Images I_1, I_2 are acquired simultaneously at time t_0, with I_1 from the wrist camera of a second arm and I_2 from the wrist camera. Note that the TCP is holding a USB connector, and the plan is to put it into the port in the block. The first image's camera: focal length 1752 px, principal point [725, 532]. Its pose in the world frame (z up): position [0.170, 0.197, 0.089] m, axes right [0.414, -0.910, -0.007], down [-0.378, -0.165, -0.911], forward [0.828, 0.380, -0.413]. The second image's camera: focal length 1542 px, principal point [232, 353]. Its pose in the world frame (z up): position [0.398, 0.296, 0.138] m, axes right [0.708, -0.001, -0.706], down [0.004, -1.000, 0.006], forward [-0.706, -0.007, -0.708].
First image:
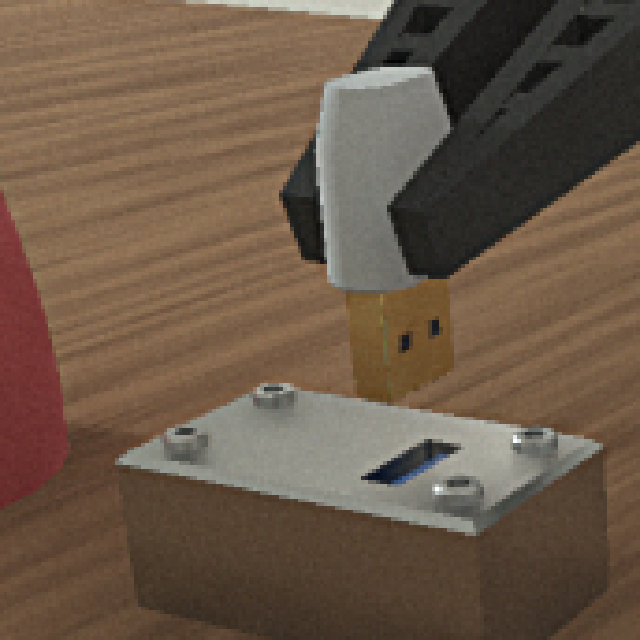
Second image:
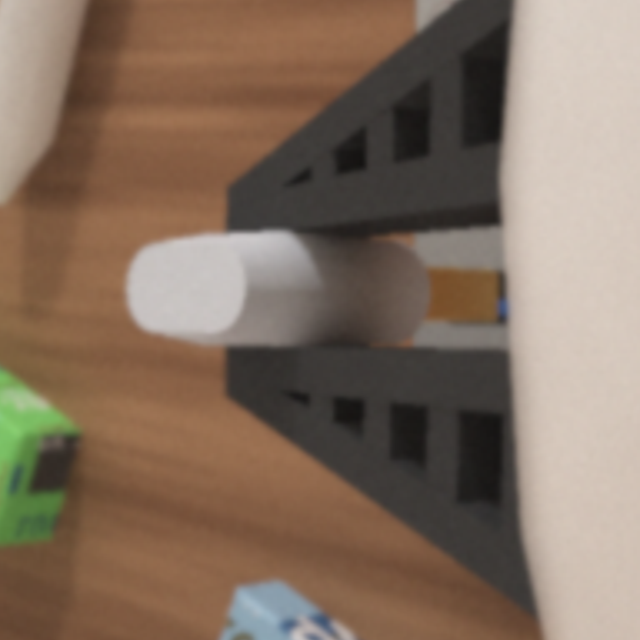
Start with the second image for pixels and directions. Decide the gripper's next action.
It's lined up and straight, so slide it straight in.

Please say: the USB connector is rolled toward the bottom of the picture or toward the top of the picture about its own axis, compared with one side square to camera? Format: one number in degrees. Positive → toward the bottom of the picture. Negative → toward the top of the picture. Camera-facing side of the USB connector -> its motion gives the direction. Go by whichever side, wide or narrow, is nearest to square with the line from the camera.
-2
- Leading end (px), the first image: [406, 384]
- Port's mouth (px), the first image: [412, 462]
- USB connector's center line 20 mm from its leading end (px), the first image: [390, 195]
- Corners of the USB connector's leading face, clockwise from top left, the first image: [354, 399], [421, 364], [456, 369], [390, 405]
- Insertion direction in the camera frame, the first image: [0.01, 0.91, 0.41]
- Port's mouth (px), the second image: [502, 297]
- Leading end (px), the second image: [443, 296]
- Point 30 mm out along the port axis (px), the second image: [281, 289]
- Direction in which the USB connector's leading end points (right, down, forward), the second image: [0.71, -0.01, 0.71]
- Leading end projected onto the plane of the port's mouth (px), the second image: [501, 298]
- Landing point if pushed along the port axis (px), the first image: [413, 462]
